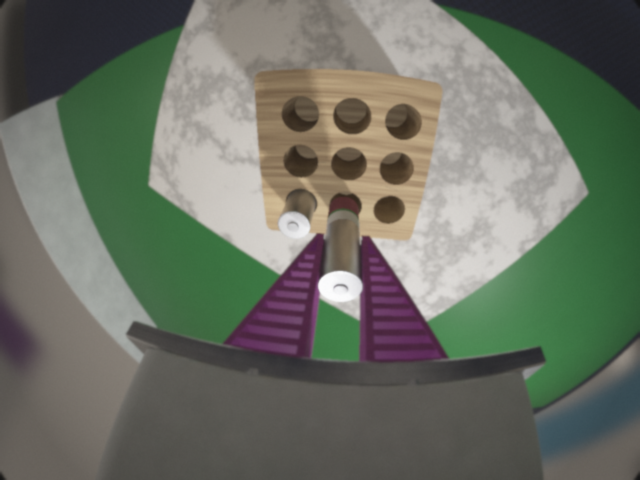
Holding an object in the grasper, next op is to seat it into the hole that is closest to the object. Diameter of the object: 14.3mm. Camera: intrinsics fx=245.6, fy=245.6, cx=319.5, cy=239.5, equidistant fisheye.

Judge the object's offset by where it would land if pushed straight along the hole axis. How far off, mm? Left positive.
1 mm
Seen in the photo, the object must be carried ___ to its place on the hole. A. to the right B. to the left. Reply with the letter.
A
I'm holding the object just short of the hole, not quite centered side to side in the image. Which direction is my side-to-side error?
Leftward.
